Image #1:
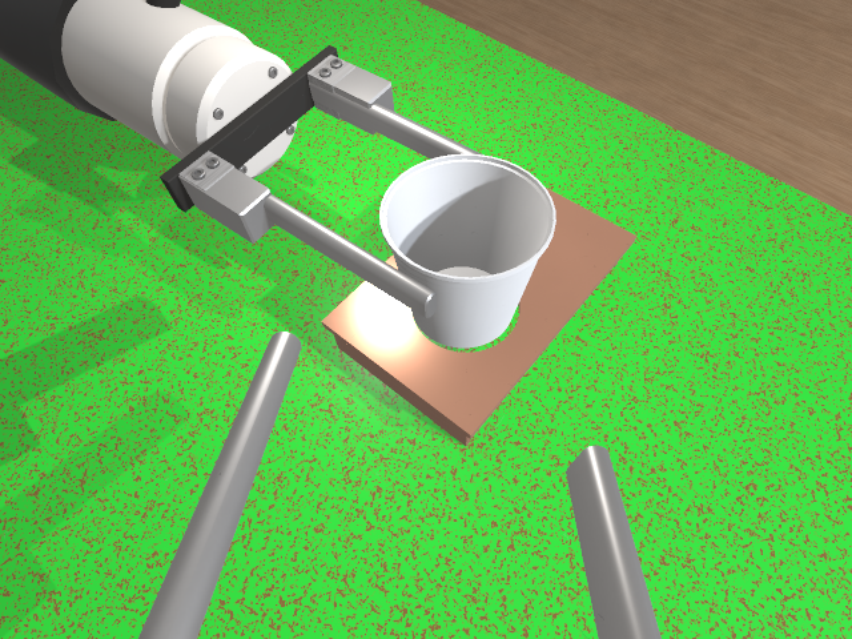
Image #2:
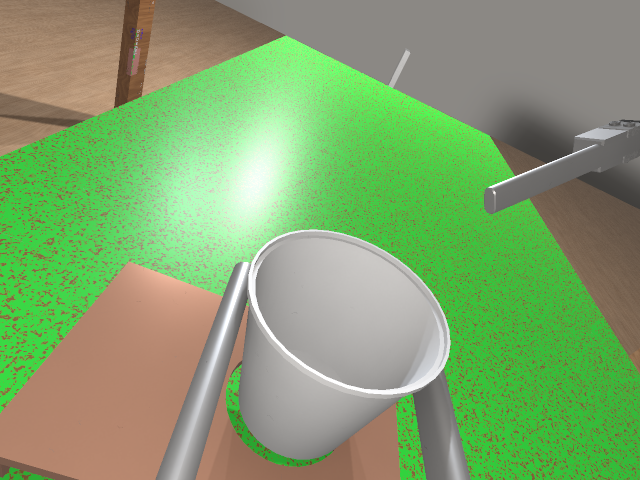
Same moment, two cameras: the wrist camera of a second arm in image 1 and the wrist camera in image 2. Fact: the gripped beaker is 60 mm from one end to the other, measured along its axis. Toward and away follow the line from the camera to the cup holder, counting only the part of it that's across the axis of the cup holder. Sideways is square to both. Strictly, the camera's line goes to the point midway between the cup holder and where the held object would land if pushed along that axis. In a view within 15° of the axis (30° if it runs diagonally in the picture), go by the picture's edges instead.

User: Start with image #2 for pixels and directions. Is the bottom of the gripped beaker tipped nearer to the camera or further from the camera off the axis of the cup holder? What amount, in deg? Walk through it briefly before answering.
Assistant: Bottom at [297, 398]
50 mm back along its center line: [341, 317]
If it were straight, that would be at [349, 318]
The difference has a component of 4.0 px nearer to the camera
At about 1.96 px/mm, that's 4.0 / 1.96 = 2.0 mm
Its top leans asin(2.0 / 50) = 2° that way, so its bottom points further from the camera
So: Further, 2°
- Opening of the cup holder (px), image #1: [465, 304]
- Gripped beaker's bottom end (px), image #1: [462, 305]
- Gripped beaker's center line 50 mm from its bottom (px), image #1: [466, 229]
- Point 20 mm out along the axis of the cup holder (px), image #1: [466, 280]
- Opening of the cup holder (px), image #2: [288, 400]
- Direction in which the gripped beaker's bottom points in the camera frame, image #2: [-0.33, 0.75, 0.57]
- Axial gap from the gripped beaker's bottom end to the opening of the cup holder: 2.8 mm
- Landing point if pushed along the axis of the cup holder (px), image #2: [294, 402]
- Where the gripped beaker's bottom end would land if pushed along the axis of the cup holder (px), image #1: [462, 308]
